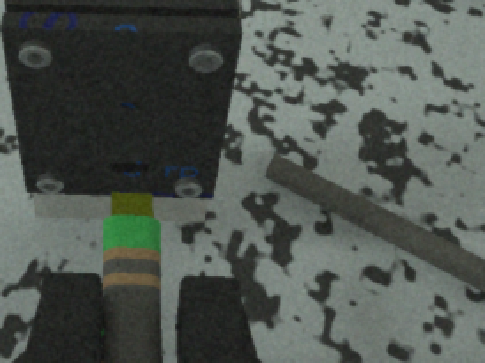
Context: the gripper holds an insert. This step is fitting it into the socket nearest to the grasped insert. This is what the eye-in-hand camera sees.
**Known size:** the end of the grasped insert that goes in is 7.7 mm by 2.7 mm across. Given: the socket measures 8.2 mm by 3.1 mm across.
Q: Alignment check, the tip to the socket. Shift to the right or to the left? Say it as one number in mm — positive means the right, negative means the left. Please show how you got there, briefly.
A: Tip at (131, 196), socket at (129, 167)
Gap along the axis ≈ 8.4 mm
Pushed straight in, it lands at (132, 156)
Its miss has a component of 2.4 px to the right
Scale that way ≈ 5.13 px/mm
Offset = 2.4 / 5.13 = 0.5 mm
Answer: -0.5

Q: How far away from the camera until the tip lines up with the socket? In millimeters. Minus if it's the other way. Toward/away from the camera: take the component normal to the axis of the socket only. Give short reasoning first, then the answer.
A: Tip at (131, 196), socket at (129, 167)
Gap along the axis ≈ 8.4 mm
Pushed straight in, it lands at (132, 156)
Its miss has a component of 11.3 px nearer to the camera
Scale that way ≈ 2.81 px/mm
Offset = 11.3 / 2.81 = 4.0 mm
Answer: 4.0

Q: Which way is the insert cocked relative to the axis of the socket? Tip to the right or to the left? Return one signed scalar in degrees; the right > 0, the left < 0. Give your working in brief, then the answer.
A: Tip at (131, 196)
20 mm back along its center line: (132, 311)
If it were straight, that would be at (130, 311)
The difference has a component of 2.0 px to the right
At about 6.17 px/mm, that's 2.0 / 6.17 = 0.3 mm
Its tail end leans asin(0.3 / 20) = 1° that way, so its tip points to the left
Answer: -1

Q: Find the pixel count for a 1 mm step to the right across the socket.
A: 5.1
